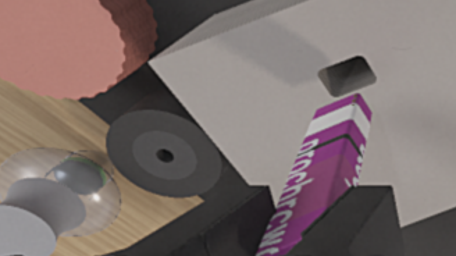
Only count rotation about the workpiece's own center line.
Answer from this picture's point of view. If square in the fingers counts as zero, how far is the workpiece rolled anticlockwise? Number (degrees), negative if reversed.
18

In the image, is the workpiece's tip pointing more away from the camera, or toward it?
away
